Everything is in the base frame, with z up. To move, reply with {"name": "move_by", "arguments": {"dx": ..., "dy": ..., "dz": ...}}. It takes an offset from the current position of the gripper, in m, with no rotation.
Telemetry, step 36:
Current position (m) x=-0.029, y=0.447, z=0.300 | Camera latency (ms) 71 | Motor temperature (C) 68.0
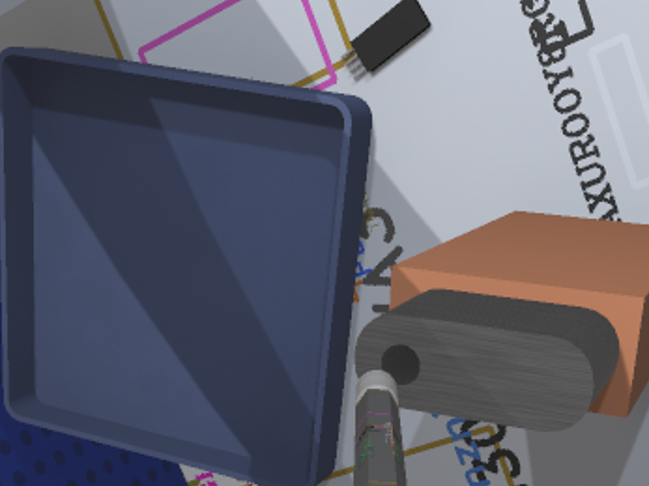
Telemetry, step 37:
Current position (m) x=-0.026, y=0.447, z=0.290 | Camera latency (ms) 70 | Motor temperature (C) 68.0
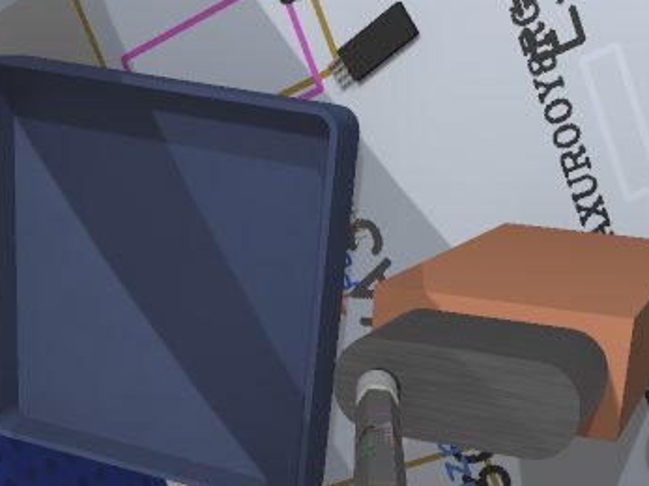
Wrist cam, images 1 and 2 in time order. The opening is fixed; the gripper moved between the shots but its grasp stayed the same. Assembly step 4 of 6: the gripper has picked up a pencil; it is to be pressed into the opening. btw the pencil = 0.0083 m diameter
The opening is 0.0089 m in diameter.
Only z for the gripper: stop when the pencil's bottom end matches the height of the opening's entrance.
{"name": "move_by", "arguments": {"dx": 0.000, "dy": 0.000, "dz": -0.001}}
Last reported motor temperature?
68.0 C
